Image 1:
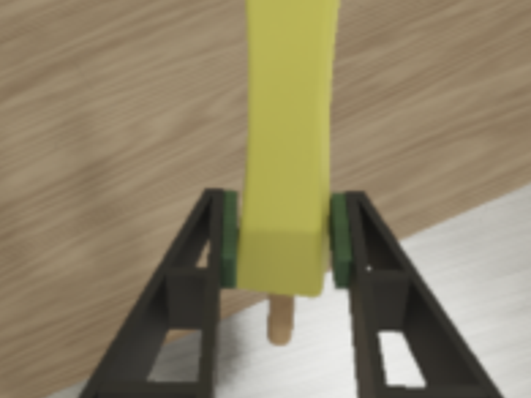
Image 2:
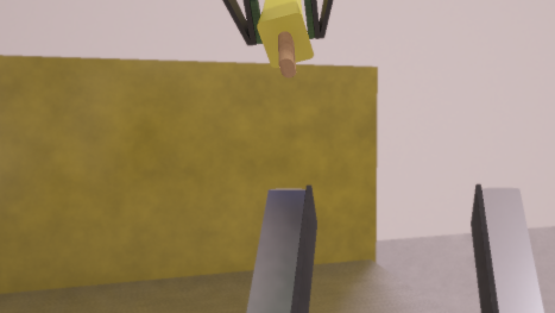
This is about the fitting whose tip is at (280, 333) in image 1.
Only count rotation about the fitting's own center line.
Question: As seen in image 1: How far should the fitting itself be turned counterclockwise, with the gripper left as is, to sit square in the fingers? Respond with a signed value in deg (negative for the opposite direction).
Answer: +10
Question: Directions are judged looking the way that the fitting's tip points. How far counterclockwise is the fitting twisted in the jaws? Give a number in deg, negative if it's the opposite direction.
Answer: -10
